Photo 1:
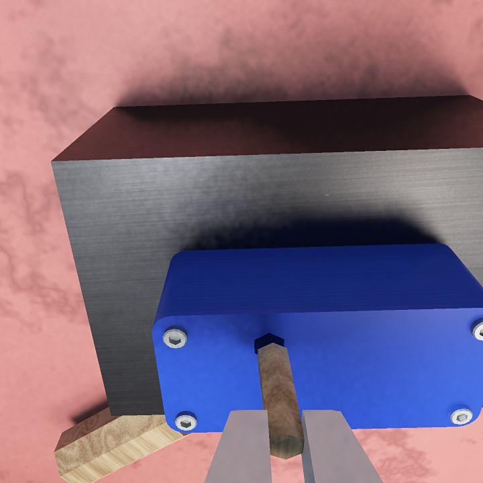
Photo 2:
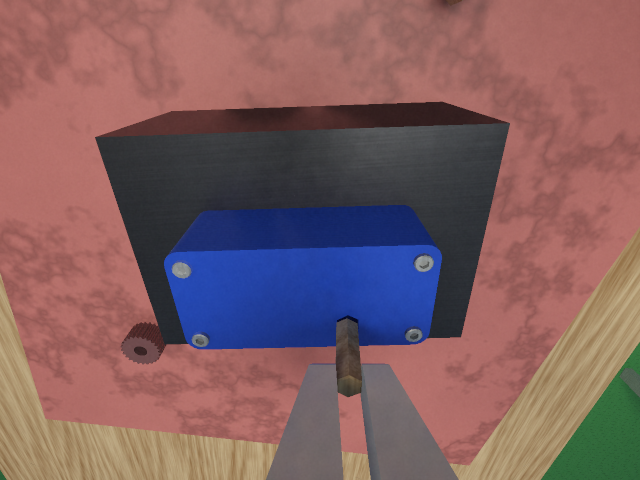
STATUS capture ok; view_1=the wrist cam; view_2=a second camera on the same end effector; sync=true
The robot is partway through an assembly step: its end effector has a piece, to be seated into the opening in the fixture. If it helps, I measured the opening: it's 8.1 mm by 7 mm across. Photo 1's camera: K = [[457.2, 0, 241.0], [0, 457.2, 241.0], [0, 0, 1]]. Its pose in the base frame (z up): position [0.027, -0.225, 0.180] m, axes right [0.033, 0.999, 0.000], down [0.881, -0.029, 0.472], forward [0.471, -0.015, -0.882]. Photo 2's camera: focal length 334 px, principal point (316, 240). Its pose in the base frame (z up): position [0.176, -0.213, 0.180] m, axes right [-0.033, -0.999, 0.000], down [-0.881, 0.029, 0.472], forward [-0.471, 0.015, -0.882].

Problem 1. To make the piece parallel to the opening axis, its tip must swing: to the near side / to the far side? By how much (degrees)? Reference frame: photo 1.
5° to the far side
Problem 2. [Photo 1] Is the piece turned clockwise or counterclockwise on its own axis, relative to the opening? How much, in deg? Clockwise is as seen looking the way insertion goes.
2° clockwise
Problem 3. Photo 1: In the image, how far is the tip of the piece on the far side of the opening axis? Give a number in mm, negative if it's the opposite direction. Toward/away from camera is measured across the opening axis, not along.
1
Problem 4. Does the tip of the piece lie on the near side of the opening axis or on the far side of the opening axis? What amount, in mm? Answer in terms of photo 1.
1 mm to the far side
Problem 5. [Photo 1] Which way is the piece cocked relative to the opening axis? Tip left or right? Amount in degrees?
3° left
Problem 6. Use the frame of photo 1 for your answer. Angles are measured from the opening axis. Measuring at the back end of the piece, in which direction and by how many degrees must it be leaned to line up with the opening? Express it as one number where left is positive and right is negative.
+3°
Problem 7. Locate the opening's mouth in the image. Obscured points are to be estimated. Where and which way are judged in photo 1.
(269, 346)
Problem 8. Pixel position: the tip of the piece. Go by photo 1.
(271, 353)
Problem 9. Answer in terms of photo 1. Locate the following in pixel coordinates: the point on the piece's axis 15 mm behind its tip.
(280, 407)
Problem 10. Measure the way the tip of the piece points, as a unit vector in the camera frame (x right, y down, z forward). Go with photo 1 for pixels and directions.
[-0.06, -0.54, 0.84]
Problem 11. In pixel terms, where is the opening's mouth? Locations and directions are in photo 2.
(347, 324)
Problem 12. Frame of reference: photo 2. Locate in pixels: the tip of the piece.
(346, 327)
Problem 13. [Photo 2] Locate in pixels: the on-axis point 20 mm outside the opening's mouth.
(353, 375)
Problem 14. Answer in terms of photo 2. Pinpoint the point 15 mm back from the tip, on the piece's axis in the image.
(347, 361)
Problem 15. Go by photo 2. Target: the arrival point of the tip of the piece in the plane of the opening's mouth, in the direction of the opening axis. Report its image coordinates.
(346, 323)
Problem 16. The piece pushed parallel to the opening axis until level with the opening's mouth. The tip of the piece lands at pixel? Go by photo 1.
(271, 348)
